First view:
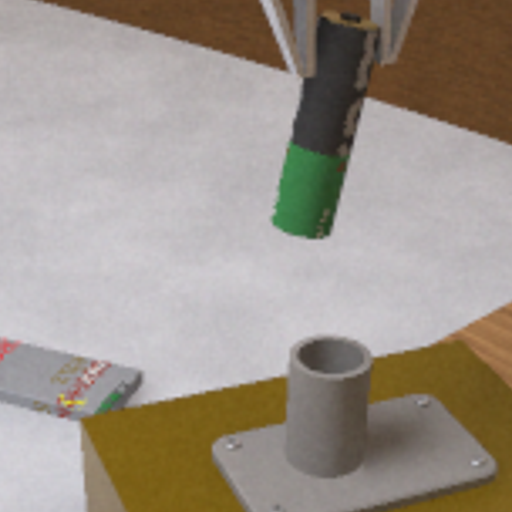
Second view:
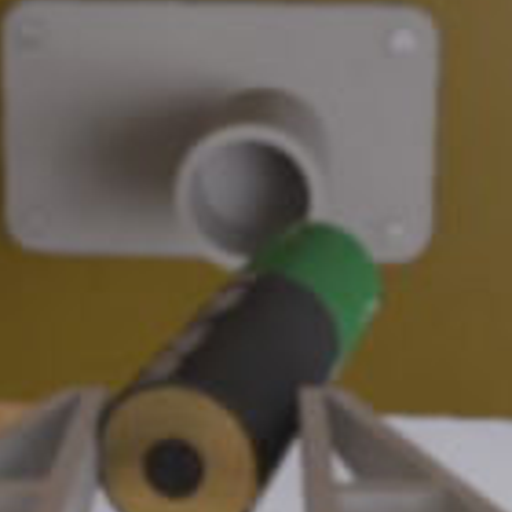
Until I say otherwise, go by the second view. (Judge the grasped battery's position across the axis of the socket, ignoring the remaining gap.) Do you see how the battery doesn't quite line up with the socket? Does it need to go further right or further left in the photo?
It needs to go further left.
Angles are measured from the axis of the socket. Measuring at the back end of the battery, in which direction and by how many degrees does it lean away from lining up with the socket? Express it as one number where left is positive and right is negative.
+11°
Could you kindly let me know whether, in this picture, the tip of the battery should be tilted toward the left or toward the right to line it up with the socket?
The tip should be tilted toward the left.
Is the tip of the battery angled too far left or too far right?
Too far right
